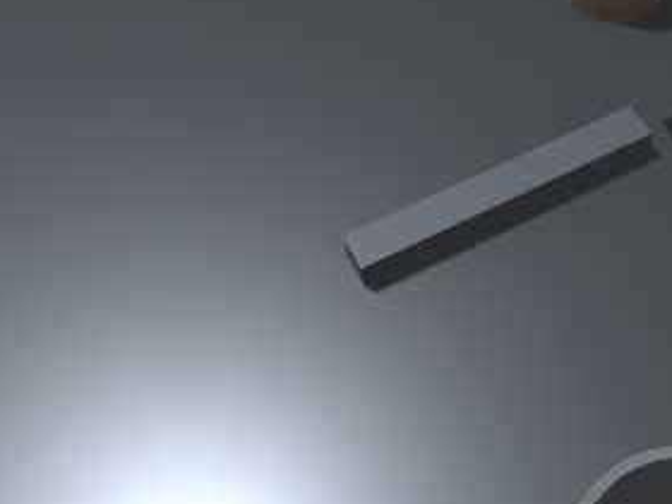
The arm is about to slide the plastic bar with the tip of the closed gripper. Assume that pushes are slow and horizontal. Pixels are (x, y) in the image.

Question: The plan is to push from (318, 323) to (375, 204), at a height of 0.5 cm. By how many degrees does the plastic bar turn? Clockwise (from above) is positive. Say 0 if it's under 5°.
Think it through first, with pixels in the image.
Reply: In the image, it goes mostly up.
The center of mass is at (502, 193).
The push's line passes left of the center of mass.
Pushing up, left of the center of mass, turns it clockwise.
Answer: 20
